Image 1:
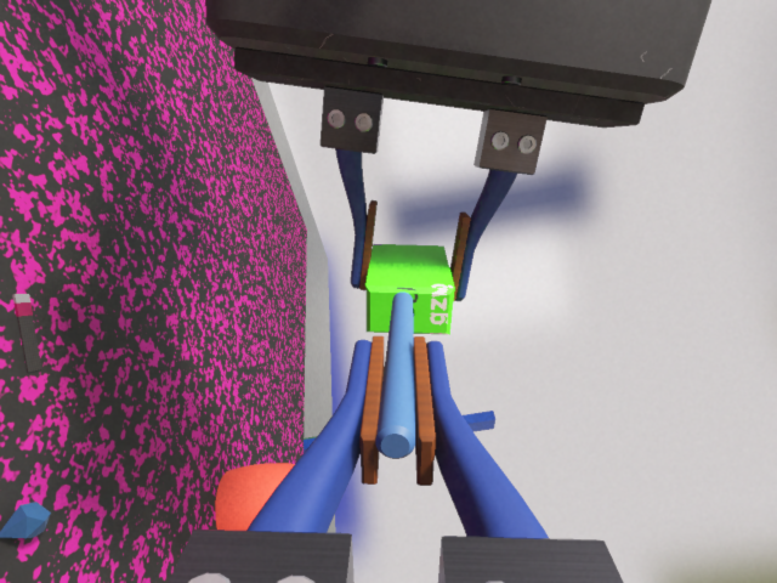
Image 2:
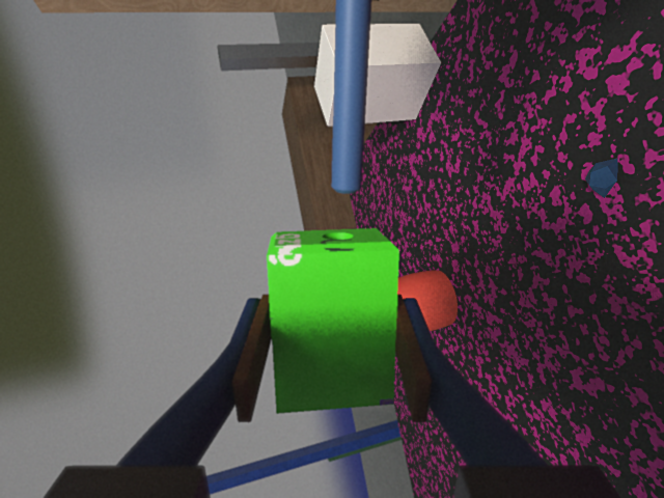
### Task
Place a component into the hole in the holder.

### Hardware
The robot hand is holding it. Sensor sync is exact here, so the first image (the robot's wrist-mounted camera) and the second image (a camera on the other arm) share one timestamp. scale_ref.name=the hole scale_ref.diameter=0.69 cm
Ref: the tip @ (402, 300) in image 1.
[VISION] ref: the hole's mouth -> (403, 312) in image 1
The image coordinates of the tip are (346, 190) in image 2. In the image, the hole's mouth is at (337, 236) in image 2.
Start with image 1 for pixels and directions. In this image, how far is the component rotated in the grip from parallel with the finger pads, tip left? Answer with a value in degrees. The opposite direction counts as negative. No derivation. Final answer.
-1
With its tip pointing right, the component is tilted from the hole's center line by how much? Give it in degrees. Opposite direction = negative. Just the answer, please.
1
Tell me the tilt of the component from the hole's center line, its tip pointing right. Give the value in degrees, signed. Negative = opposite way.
1
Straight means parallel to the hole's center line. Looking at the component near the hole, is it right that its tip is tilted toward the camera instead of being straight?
No
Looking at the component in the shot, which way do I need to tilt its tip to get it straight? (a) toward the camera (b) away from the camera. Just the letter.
a
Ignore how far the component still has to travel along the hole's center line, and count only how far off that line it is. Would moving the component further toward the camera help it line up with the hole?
No
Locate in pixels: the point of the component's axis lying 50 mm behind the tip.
(397, 400)
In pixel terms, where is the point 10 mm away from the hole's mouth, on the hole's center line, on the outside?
(403, 330)
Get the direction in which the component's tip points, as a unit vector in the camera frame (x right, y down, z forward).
[0.05, -0.30, 0.95]
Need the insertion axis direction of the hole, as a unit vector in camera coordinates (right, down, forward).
[0.03, -0.44, 0.90]
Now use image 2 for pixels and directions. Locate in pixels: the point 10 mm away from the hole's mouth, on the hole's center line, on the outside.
(337, 190)
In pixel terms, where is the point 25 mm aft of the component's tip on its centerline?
(352, 38)
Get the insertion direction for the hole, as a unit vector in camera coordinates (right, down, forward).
[0.01, 0.97, 0.26]
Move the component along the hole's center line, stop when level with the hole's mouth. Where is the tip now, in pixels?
(346, 247)
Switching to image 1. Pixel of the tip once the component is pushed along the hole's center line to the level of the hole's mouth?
(402, 283)
